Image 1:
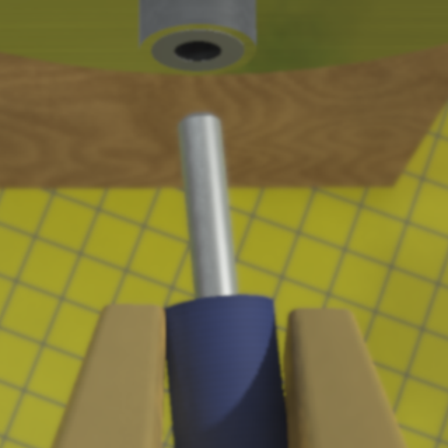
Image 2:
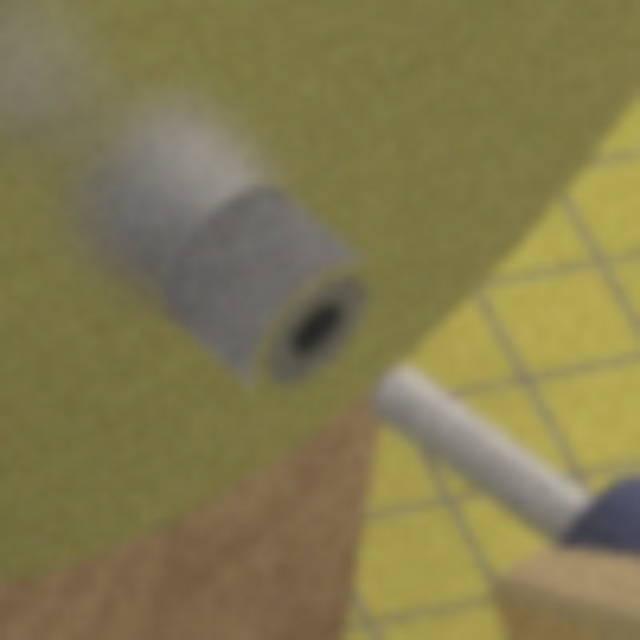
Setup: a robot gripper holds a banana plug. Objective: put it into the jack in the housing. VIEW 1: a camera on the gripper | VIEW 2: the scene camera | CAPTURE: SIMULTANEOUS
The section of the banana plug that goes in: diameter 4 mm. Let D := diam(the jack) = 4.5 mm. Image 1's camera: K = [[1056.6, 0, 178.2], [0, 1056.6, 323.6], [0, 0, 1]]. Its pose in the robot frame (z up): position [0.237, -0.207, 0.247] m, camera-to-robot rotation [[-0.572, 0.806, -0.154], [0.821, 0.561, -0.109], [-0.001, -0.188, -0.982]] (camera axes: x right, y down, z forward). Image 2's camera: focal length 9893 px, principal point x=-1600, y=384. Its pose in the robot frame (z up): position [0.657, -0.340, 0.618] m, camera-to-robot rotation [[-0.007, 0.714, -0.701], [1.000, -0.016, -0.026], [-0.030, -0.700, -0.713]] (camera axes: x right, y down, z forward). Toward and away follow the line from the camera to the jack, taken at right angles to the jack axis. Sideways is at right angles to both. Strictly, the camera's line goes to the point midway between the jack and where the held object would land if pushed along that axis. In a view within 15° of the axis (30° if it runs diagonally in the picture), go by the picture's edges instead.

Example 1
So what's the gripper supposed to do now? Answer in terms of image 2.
Swing the banana plug's back end 4° down in the image and 3° towards the camera, pivoting on its tip. Then guide it straight in.
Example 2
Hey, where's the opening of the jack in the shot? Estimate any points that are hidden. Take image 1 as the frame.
x=197, y=51
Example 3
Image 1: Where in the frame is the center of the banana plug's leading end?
x=198, y=118
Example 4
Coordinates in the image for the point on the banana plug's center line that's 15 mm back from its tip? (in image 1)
x=214, y=274
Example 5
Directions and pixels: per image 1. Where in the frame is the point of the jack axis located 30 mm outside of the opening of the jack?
x=200, y=367
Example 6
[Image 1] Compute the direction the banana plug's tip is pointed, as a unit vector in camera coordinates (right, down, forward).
[-0.09, -0.98, 0.19]
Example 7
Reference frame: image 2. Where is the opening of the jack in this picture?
x=316, y=329
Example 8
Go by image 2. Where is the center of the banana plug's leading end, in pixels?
x=385, y=388
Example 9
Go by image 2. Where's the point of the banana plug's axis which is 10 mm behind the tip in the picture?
x=501, y=471
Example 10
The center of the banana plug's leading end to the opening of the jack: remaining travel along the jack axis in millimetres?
6.7 mm
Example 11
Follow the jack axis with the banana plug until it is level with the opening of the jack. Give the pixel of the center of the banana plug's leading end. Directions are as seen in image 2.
x=315, y=330
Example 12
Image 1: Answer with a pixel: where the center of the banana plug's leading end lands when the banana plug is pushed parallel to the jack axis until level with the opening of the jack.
x=197, y=51
